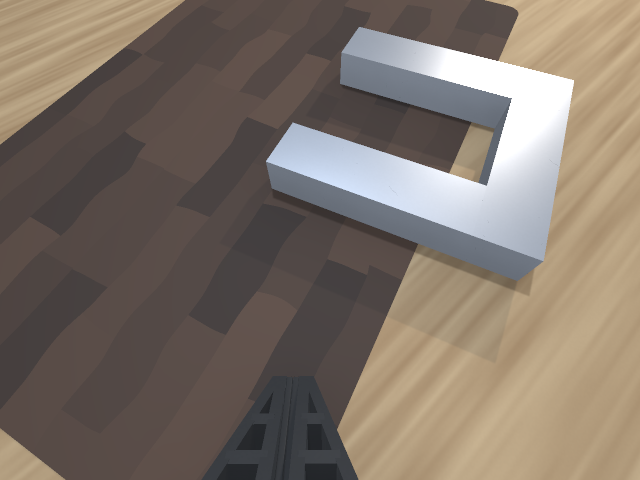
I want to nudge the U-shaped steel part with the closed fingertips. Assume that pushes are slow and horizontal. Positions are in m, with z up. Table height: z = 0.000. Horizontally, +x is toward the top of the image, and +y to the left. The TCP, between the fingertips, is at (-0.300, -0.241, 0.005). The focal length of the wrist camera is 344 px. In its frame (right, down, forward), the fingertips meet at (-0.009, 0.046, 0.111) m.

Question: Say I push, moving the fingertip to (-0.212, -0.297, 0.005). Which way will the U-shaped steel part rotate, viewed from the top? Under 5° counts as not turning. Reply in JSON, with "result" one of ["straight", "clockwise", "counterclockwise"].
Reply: {"result": "straight"}
